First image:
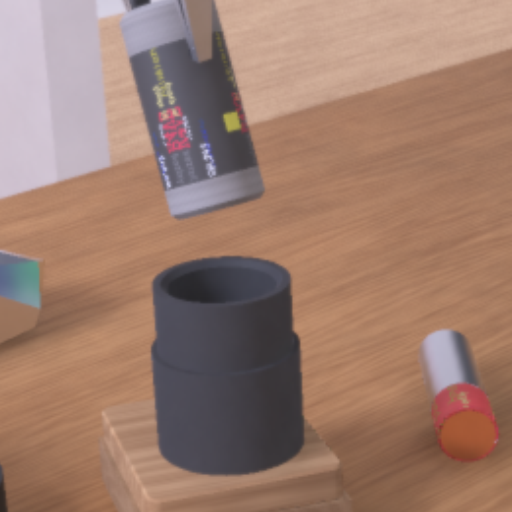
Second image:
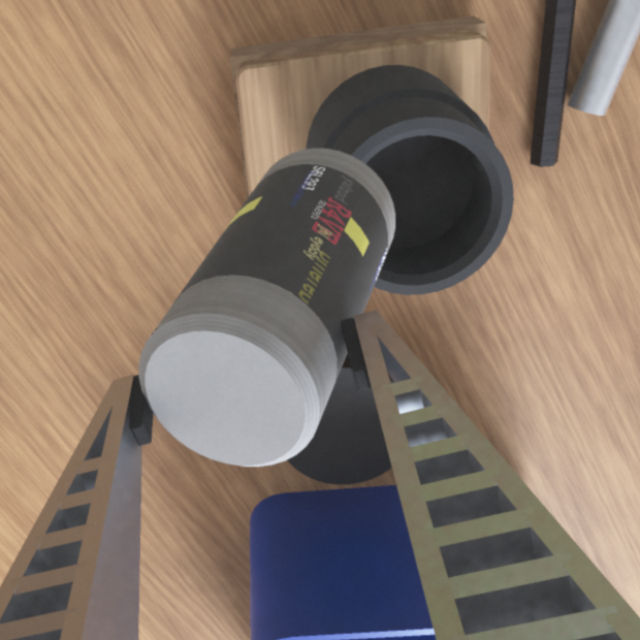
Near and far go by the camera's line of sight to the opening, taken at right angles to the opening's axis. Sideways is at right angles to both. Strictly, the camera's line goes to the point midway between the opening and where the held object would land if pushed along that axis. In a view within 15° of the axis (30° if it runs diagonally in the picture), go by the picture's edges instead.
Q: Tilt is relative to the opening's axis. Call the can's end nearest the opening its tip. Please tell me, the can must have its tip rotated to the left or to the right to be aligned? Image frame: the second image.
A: To the left.

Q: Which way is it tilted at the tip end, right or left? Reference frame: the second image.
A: right

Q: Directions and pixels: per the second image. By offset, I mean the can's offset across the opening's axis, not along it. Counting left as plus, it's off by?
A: 20.0 mm

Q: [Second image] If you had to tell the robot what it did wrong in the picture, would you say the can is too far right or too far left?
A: I'd say it's too far left.

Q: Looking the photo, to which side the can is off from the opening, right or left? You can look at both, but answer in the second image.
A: Left

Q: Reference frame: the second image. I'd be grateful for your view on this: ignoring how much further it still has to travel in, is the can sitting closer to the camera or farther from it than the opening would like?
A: closer
